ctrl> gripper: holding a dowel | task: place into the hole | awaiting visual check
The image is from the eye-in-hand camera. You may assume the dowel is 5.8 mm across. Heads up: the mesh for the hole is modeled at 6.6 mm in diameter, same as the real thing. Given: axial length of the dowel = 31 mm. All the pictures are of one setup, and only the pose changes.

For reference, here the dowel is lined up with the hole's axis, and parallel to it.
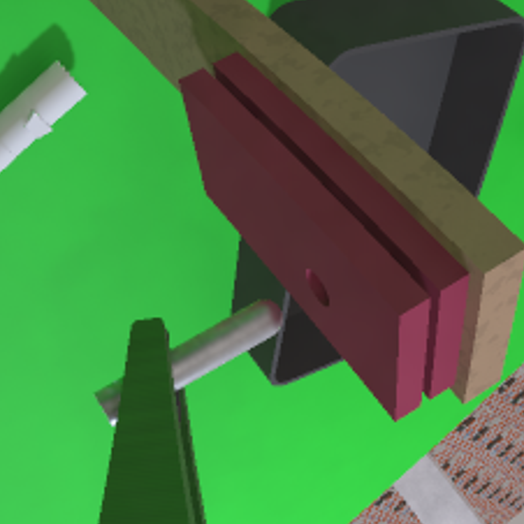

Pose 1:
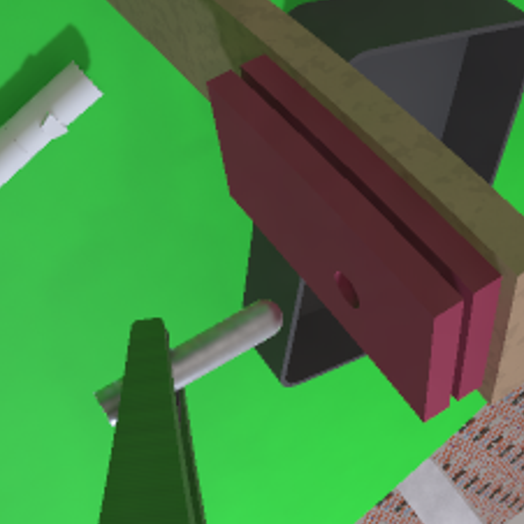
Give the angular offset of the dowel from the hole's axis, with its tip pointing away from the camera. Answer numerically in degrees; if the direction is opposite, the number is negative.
0

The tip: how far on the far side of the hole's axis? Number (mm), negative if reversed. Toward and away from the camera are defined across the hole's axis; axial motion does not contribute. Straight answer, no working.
0.3
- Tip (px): (279, 309)
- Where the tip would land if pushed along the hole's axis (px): (338, 276)

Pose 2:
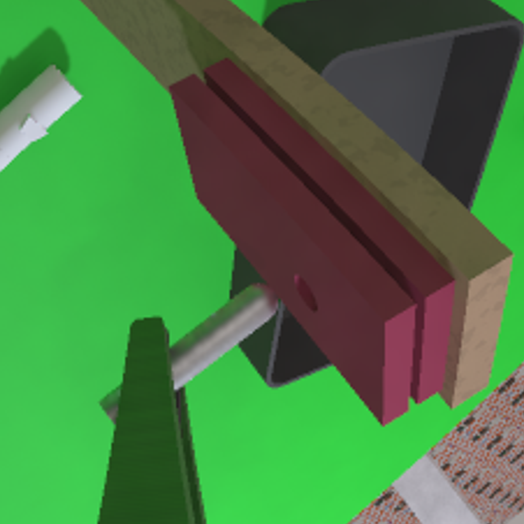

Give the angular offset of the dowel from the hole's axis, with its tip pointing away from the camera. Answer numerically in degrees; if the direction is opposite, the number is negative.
-6

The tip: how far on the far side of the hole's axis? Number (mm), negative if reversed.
-3.7
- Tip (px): (273, 291)
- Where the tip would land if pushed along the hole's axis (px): (303, 274)

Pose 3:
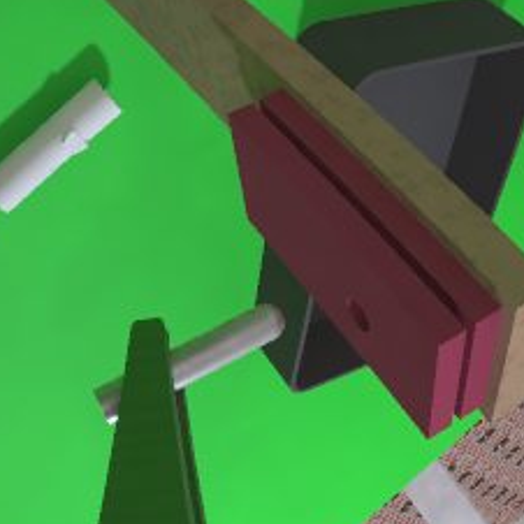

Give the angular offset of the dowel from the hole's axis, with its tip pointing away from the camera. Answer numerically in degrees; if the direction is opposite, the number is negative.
1

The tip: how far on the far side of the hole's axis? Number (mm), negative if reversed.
-8.9
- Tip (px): (281, 314)
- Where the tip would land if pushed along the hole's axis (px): (354, 273)

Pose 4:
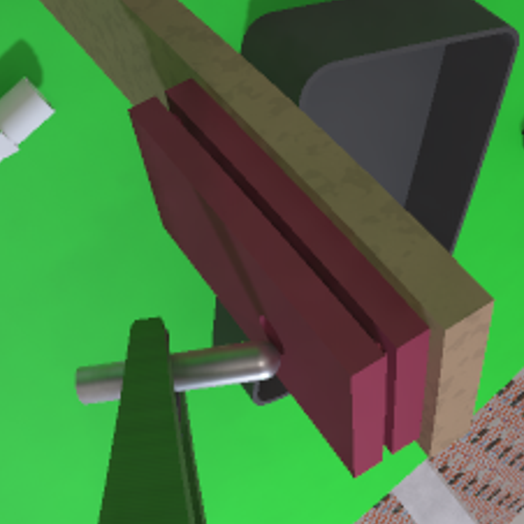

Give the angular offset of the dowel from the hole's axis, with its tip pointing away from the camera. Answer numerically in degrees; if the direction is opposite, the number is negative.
-24

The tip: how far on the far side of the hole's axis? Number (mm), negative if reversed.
0.0
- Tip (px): (279, 357)
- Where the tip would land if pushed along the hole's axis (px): (283, 355)

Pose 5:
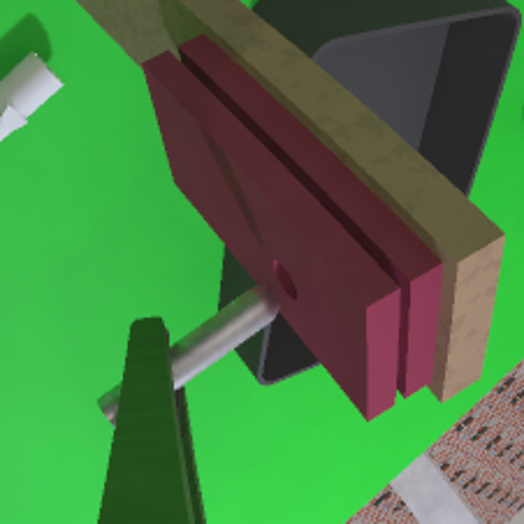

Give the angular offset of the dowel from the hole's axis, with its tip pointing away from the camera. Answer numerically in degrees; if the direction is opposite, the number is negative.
-9

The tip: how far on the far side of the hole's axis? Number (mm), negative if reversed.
3.3
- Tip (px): (275, 294)
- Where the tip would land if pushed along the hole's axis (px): (283, 289)

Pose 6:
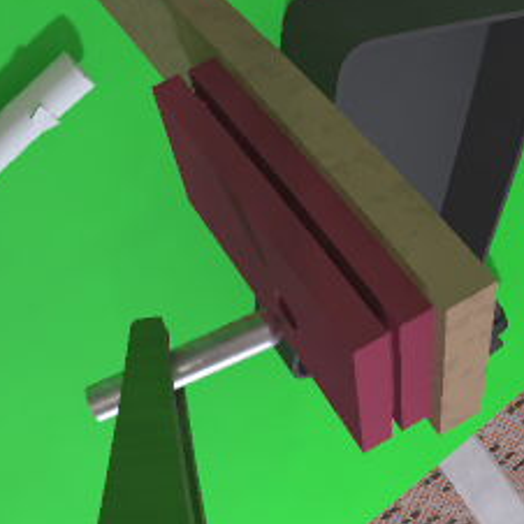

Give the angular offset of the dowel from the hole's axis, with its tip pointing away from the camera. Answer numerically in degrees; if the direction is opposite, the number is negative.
-14

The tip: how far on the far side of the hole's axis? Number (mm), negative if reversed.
-0.8
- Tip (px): (280, 321)
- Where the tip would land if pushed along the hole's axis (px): (290, 316)

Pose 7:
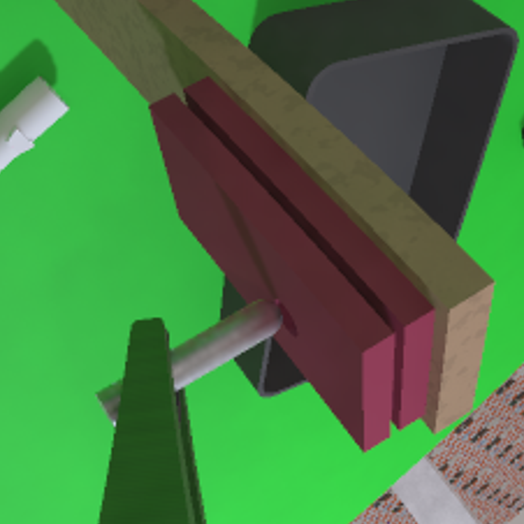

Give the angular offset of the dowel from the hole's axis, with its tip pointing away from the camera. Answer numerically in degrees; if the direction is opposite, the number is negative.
2

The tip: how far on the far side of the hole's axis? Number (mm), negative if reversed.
0.3
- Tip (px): (278, 309)
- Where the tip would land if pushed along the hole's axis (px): (279, 308)
